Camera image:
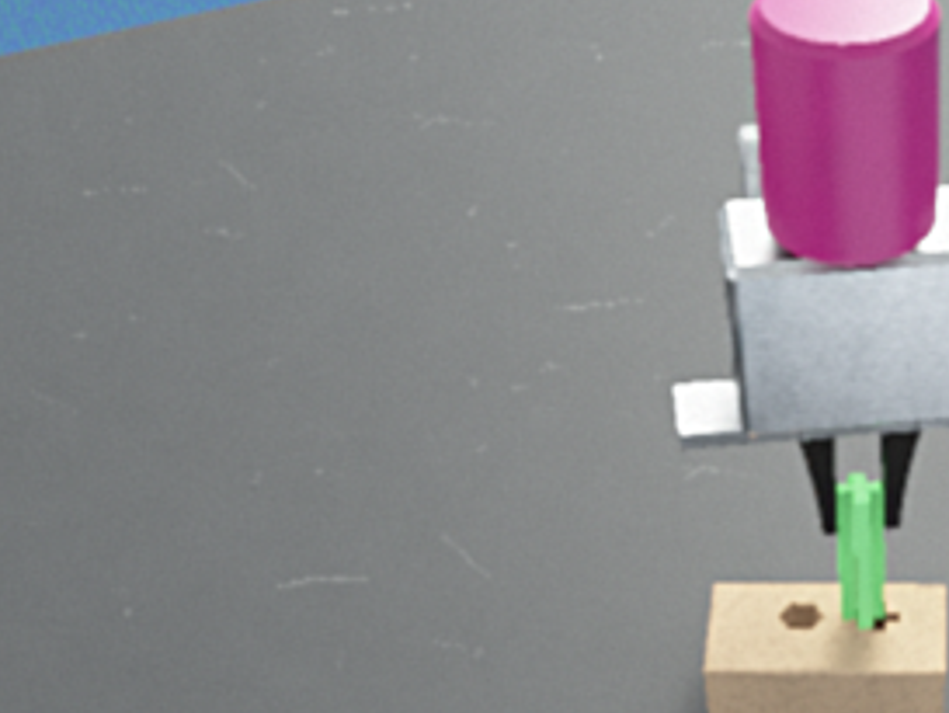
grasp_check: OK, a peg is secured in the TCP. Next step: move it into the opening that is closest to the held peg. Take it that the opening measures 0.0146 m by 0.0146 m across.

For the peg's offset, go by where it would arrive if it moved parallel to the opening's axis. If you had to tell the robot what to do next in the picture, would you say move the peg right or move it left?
I'd say move it right.
